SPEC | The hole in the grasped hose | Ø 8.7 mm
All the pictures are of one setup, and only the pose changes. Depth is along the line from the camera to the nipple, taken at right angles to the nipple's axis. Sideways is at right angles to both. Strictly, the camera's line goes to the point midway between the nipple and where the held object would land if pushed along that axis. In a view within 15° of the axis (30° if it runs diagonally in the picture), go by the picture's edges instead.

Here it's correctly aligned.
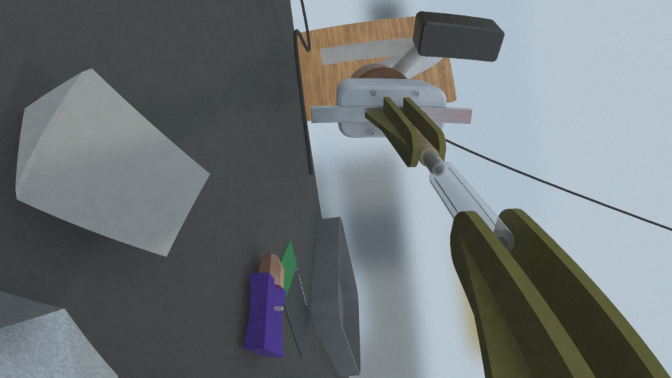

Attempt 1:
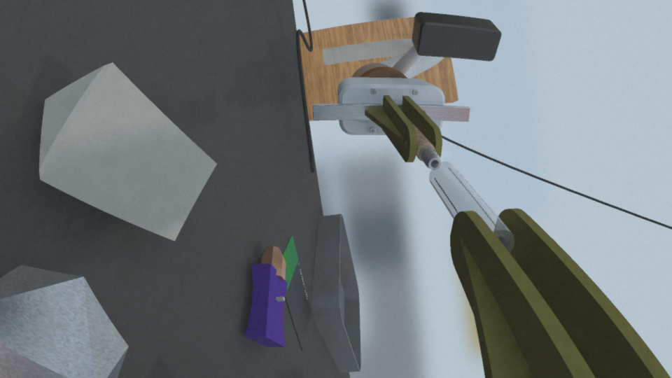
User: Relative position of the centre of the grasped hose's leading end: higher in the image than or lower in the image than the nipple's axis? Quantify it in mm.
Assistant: lower, 0.1 mm
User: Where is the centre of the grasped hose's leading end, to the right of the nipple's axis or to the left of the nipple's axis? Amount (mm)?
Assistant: 0.0 mm
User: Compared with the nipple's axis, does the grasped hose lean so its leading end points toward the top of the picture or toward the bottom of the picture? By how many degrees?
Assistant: 0°
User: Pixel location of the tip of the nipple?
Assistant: (434, 163)
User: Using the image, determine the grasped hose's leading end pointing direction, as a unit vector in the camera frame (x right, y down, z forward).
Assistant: [-0.02, -0.45, 0.89]
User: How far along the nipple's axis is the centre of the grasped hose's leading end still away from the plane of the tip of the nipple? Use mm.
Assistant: 12.9 mm

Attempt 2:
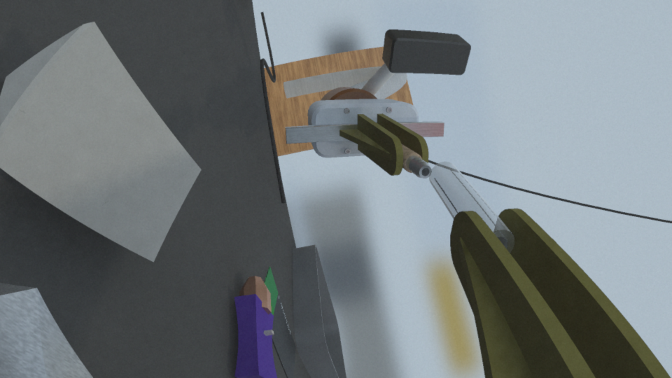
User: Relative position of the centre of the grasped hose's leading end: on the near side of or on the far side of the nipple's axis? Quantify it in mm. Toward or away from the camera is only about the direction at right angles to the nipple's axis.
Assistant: far side, 3.9 mm
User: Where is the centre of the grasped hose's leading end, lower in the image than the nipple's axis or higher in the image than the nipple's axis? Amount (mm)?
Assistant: higher, 3.5 mm
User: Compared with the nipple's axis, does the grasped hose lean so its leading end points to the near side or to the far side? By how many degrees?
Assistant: far side, 3°
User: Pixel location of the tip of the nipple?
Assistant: (425, 172)
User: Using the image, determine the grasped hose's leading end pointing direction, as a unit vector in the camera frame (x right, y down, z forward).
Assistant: [-0.02, -0.45, 0.89]
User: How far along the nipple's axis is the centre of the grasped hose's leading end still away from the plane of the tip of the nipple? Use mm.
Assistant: 8.2 mm
